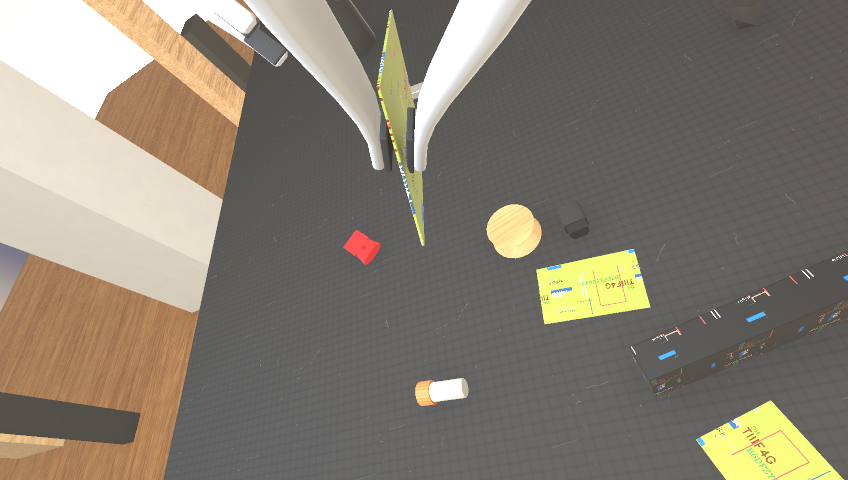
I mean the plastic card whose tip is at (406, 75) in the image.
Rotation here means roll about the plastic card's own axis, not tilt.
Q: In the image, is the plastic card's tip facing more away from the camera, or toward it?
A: Away
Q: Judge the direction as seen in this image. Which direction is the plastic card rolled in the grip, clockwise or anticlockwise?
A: Anticlockwise
